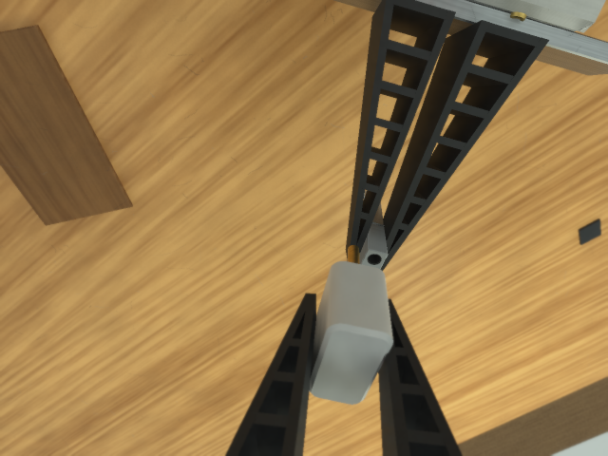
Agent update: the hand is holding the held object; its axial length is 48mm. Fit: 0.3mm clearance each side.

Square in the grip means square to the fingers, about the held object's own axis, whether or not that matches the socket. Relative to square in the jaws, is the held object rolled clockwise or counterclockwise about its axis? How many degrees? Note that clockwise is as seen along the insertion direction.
clockwise, 12 degrees

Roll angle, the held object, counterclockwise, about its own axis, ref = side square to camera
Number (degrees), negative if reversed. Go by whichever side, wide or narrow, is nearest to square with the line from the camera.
-14

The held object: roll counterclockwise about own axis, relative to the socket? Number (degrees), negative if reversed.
4

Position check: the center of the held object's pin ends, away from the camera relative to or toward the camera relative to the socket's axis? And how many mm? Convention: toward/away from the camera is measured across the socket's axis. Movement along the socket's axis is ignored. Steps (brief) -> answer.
Tip at x=347, y=266, socket at x=366, y=276
Gap along the axis ≈ 3.1 mm
Pushed straight in, it lands at x=347, y=261
Its miss has a component of 14.1 px toward the camera
Scale that way ≈ 1.83 px/mm
Offset = 14.1 / 1.83 = 7.7 mm
Final answer: toward, 7.7 mm
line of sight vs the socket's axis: 41 degrees
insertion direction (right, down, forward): [0.13, -0.57, 0.81]
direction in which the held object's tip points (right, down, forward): [0.12, -0.56, 0.82]
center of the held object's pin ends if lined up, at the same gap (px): x=366, y=280
